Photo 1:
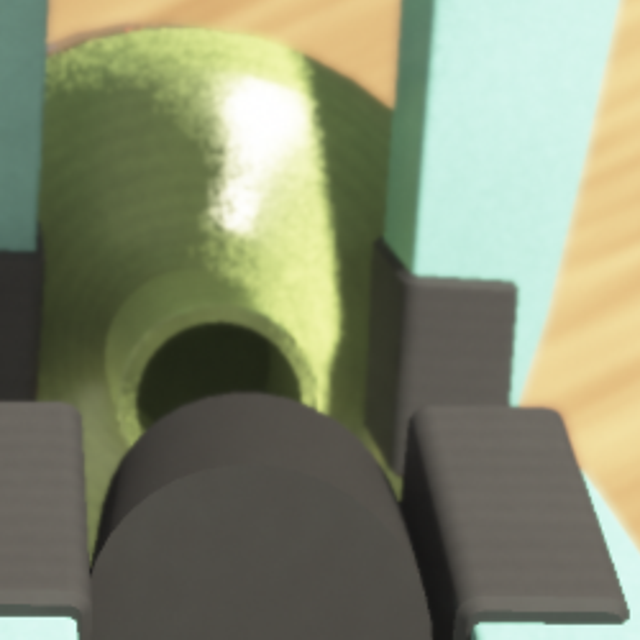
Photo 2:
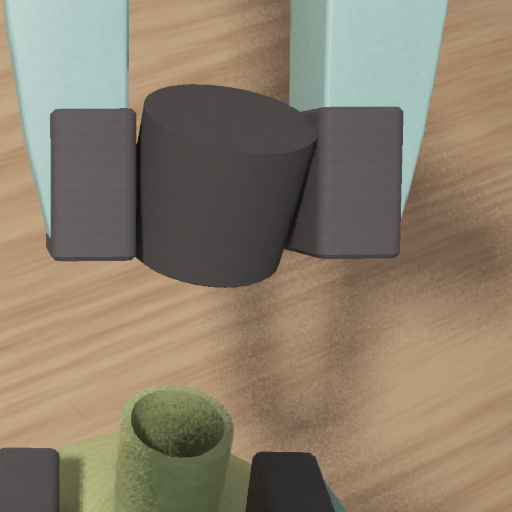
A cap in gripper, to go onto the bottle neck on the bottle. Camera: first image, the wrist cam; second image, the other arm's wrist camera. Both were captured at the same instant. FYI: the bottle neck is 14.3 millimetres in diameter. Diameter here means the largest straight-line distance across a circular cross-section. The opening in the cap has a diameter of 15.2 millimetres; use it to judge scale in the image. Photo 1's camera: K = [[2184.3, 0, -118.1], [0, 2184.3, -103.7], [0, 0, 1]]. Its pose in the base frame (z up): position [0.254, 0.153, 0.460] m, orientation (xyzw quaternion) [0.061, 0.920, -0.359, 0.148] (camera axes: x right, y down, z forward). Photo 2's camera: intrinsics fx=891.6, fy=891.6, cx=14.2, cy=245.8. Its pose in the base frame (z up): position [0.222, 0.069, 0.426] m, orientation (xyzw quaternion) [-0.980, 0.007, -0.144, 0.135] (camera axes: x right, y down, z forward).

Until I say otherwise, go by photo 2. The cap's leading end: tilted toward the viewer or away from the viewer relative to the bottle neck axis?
Toward

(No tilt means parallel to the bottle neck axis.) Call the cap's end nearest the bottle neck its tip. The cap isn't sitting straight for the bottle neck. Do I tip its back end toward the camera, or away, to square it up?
Toward

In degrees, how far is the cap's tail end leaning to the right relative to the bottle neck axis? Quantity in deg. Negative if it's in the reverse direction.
5

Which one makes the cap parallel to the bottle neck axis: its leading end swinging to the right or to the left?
Right

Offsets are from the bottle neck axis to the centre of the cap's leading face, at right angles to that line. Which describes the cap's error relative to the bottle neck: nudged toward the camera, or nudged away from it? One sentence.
It's nudged away from the camera.

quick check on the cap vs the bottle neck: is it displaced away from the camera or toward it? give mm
away from the camera, 3.5 mm
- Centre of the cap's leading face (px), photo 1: [251, 543]
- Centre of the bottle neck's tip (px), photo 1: [219, 405]
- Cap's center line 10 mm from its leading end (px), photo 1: [253, 599]
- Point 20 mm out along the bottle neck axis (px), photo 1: [251, 466]
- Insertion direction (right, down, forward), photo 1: [0.06, 0.04, 1.00]
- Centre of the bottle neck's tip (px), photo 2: [176, 421]
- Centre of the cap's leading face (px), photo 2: [199, 245]
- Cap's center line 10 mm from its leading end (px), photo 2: [217, 165]
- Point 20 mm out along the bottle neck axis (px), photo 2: [194, 296]
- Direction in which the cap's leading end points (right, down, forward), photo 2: [-0.10, 0.85, 0.52]
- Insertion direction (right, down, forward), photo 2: [0.00, 0.82, 0.57]
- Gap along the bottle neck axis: 24.7 mm
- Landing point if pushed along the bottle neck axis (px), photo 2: [176, 402]
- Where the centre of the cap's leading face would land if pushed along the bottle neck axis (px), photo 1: [211, 455]
